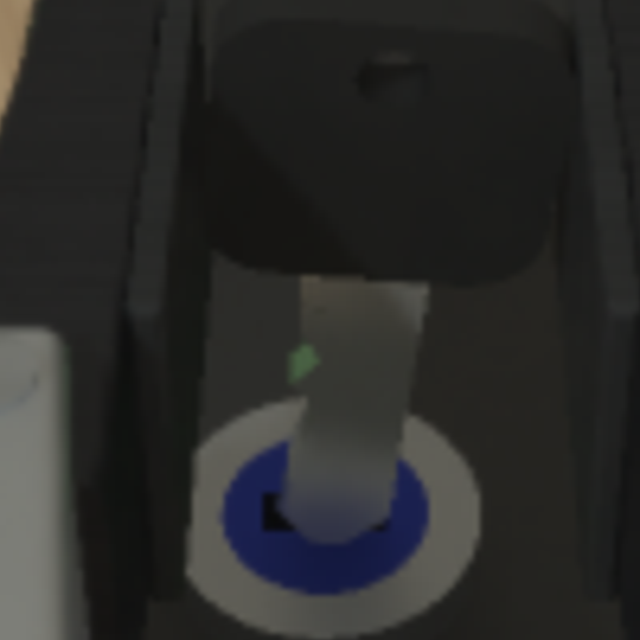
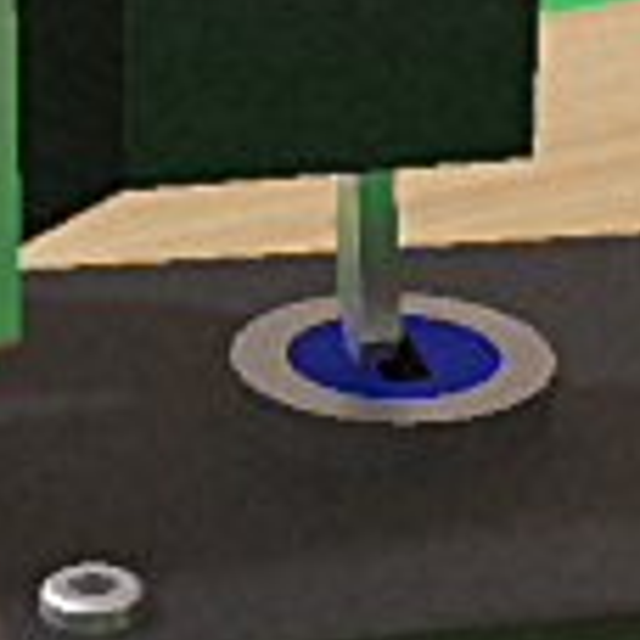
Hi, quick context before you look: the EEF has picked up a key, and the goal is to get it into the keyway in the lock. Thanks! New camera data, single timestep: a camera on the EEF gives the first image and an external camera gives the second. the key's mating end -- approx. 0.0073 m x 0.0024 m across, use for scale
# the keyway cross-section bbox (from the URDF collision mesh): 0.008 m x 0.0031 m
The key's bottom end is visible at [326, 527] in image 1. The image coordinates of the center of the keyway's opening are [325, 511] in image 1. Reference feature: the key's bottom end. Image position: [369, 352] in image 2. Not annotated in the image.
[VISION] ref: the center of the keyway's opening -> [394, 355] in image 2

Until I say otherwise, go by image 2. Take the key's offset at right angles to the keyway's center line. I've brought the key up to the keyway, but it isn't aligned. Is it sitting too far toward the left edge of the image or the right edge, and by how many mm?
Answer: The left edge, 1.5 mm
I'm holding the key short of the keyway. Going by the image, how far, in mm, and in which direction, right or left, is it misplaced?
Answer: 1.5 mm, left
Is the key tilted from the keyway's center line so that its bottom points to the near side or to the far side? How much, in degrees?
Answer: far side, 7°
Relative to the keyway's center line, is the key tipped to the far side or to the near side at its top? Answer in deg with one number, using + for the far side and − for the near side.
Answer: -7
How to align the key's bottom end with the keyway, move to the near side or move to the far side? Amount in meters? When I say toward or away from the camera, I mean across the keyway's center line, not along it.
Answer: far side, 0.0005 m
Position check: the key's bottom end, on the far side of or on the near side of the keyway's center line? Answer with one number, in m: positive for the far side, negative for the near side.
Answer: -0.0005
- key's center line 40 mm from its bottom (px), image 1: [393, 69]
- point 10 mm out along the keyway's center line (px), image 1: [323, 402]
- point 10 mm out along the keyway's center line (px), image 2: [397, 207]
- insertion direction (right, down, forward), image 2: [-0.11, 0.89, 0.43]
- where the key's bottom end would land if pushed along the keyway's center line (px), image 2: [369, 358]
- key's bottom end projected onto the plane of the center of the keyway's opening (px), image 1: [326, 531]
